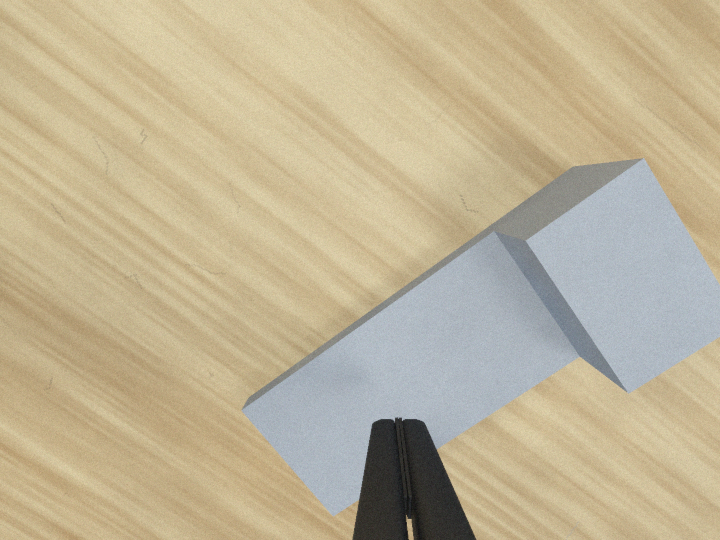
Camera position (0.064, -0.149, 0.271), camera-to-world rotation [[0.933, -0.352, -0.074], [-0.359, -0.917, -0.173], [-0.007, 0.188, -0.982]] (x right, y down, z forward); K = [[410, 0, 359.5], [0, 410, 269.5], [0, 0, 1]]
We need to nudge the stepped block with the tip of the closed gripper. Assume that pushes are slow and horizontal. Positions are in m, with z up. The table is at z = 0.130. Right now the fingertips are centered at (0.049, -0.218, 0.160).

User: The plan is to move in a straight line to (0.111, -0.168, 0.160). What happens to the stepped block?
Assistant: It slides, and turns clockwise by about 10° (seen from above).
